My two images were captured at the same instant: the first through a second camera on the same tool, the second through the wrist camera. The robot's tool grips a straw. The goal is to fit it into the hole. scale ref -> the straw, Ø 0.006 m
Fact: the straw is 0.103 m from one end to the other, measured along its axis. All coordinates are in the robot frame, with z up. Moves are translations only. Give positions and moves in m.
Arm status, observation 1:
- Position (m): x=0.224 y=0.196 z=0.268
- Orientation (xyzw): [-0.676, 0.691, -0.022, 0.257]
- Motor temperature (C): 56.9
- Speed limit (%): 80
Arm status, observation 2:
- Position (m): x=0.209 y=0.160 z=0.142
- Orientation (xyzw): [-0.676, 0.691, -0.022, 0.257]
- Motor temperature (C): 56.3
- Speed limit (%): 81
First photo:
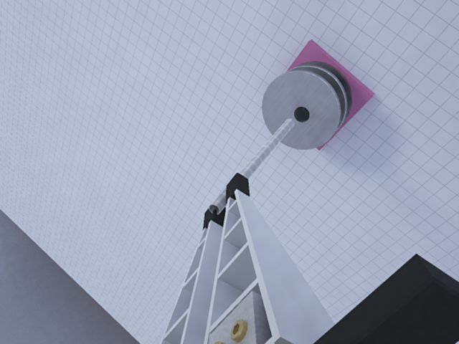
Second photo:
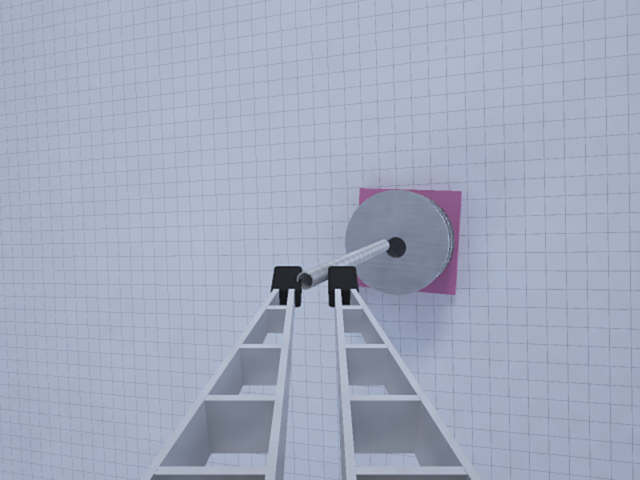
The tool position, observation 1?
x=0.224 y=0.196 z=0.268
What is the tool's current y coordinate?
0.160
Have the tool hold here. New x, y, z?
x=0.209 y=0.160 z=0.142
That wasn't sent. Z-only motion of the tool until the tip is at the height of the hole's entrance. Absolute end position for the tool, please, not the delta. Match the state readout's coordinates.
x=0.209 y=0.160 z=0.130
